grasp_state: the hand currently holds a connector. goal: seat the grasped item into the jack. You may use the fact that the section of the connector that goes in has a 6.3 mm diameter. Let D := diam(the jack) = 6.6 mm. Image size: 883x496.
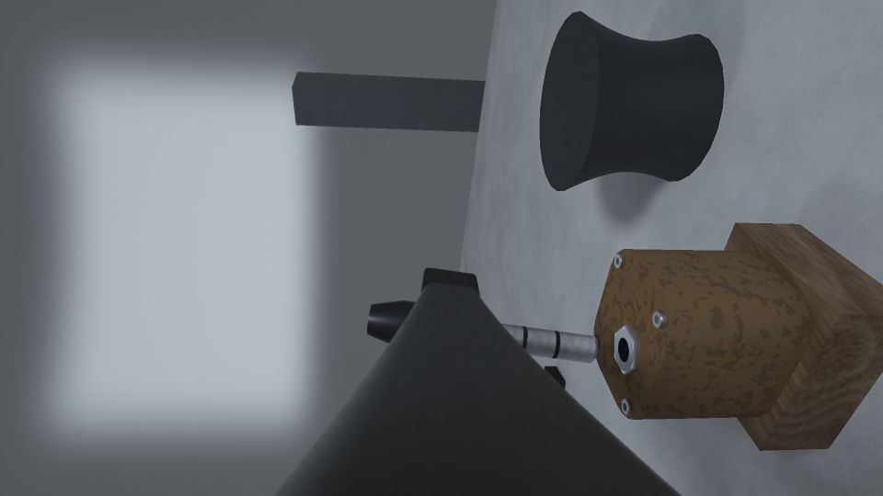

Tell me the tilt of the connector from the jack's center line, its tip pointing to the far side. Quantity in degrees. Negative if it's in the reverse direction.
-2
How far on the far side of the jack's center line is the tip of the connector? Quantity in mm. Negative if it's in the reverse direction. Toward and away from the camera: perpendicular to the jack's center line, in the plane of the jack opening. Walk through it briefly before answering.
Tip at (594, 349), jack at (623, 349)
Gap along the axis ≈ 16.1 mm
Pushed straight in, it lands at (660, 349)
Its miss has a component of 36.7 px to the near side
Scale that way ≈ 1.9 px/mm
Offset = 36.7 / 1.9 = 19.3 mm
Answer: -19.3
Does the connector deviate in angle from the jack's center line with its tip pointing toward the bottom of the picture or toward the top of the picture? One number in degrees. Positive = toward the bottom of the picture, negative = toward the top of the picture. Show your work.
Tip at (594, 349)
50 mm back along its center line: (379, 320)
If it were straight, that would be at (376, 351)
The difference has a component of 30.9 px toward the top of the picture
At about 4.52 px/mm, that's 30.9 / 4.52 = 6.8 mm
Its tail end leans asin(6.8 / 50) = 8° that way, so its tip points toward the bottom of the picture
Answer: 8
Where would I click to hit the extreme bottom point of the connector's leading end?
(593, 359)
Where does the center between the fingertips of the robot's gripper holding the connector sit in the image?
(442, 321)
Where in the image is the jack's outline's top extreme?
(622, 337)
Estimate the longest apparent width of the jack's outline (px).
25
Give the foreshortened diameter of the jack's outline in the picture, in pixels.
11
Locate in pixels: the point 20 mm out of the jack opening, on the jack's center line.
(551, 350)
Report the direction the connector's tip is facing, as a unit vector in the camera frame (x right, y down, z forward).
[0.99, 0.14, 0.04]
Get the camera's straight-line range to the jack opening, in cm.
15.2 cm
